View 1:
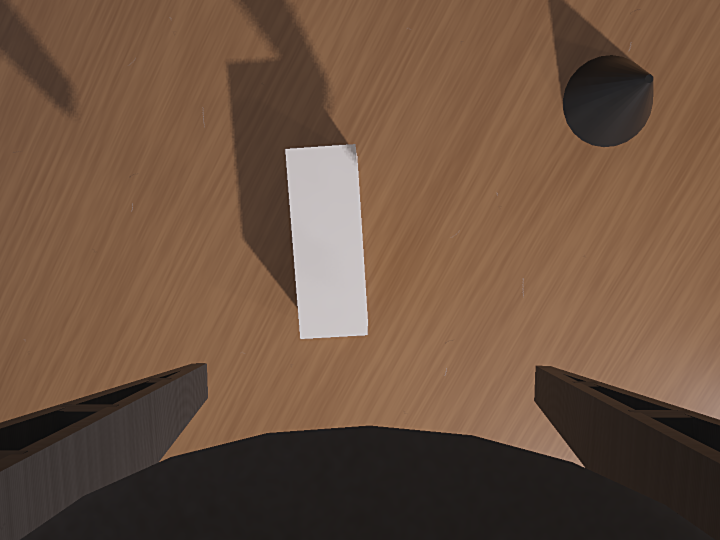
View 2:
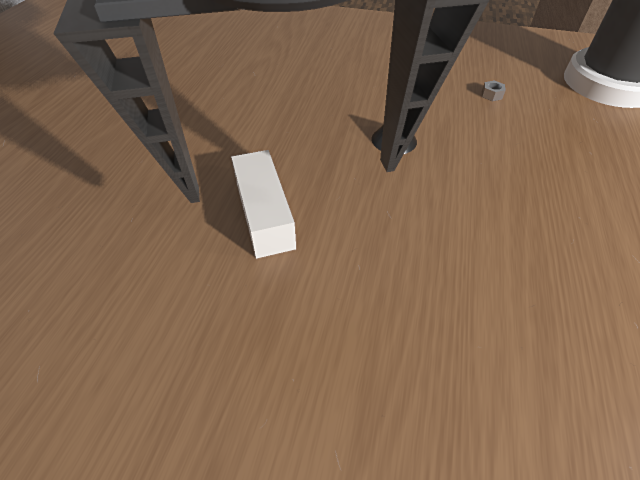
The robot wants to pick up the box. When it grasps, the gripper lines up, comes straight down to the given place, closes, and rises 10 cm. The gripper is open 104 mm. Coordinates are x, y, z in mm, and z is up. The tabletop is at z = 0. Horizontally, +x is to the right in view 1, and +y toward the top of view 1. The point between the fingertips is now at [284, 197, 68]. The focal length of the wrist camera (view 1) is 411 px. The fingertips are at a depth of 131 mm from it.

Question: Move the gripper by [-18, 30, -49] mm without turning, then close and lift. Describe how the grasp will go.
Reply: It's held firmly, and lifts cleanly.

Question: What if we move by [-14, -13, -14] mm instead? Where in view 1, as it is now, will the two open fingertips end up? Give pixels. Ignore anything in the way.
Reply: [185, 403] and [478, 406]

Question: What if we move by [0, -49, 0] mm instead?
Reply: [212, 522] and [529, 528]

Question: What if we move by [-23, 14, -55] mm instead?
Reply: [204, 307] and [435, 308]

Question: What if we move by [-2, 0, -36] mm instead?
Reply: [237, 348] and [493, 350]

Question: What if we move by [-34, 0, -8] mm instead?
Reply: [116, 371] and [422, 374]

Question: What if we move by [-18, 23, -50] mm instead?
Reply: [210, 288] and [449, 289]
